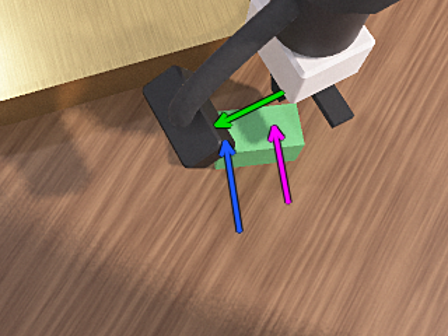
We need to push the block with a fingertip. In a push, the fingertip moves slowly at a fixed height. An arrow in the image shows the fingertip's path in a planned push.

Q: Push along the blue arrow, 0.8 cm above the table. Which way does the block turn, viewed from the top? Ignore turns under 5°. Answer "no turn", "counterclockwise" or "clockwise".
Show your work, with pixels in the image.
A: The push goes from (239, 230) to (225, 142).
In the image, it goes mostly up.
The center of mass is at (255, 136). Projected to the push's height, it's at (253, 140).
The push's line passes left of the center of mass.
Pushing up, left of the center of mass, turns it clockwise.
Answer: clockwise
